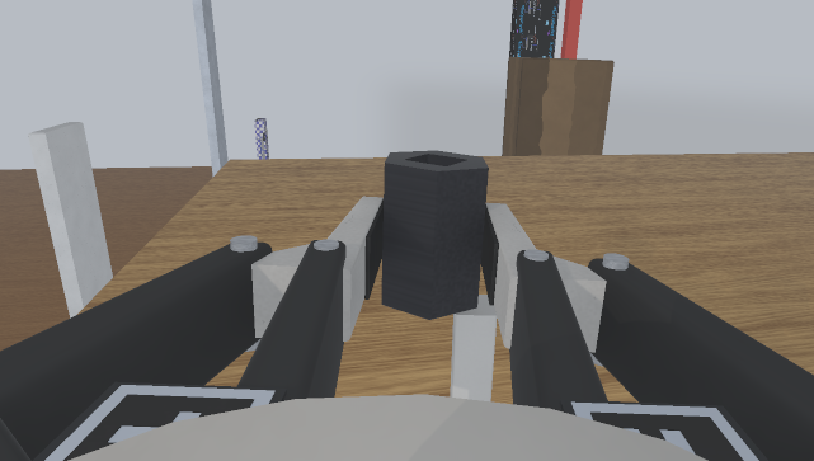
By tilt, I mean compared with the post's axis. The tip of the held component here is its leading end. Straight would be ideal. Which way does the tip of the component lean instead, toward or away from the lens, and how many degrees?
Toward the lens, 2°

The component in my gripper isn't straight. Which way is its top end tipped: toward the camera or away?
Away from the camera.

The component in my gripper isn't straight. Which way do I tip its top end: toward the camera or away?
Toward the camera.

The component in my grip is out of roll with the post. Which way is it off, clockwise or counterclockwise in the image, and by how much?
Clockwise, by 29°.

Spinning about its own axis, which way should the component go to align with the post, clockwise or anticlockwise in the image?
It should go anticlockwise.

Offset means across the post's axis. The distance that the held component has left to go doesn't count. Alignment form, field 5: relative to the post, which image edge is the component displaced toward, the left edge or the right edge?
Left edge

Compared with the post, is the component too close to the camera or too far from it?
Too close
